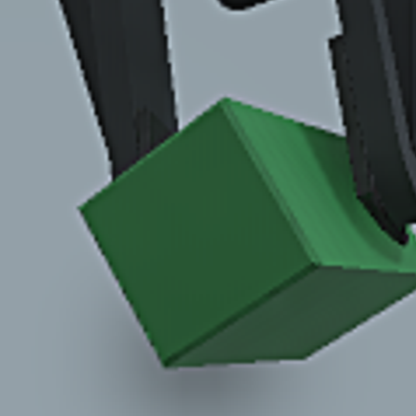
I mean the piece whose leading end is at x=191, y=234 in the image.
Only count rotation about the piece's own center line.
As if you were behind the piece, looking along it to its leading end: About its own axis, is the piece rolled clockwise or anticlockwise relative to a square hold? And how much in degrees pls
16° clockwise
